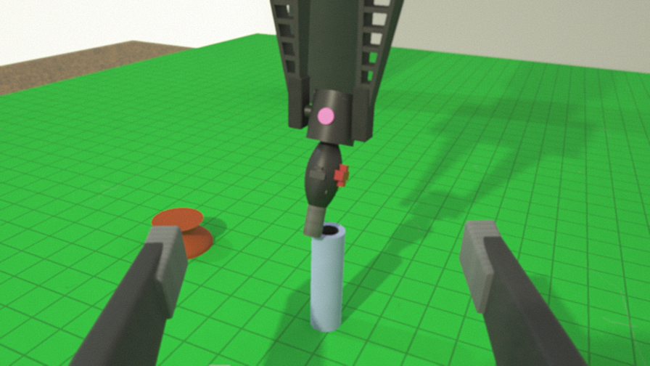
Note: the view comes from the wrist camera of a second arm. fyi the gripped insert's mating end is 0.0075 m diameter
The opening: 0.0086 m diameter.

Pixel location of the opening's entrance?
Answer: (328, 230)
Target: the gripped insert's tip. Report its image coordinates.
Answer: (311, 235)
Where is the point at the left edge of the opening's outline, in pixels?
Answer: (318, 230)
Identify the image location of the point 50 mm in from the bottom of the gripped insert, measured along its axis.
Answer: (335, 110)
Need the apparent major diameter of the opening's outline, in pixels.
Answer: 21 px
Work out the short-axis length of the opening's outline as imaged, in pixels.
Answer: 10 px
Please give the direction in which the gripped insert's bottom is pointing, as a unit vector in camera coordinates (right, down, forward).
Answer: [-0.19, 0.98, 0.09]
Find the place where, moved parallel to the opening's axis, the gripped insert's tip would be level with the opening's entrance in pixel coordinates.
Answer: (311, 238)
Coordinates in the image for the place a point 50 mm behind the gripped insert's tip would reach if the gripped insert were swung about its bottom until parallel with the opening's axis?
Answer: (314, 113)
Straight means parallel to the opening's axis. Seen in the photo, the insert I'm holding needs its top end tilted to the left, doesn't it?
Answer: Yes
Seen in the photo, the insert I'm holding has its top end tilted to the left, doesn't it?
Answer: No
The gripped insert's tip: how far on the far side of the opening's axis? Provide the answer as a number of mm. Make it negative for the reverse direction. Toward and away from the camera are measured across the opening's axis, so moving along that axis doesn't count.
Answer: -6.9
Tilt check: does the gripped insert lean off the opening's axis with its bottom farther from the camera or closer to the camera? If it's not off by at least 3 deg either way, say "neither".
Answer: Closer
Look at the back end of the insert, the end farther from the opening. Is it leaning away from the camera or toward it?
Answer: Away
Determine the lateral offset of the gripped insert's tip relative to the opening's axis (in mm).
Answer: 9.6 mm
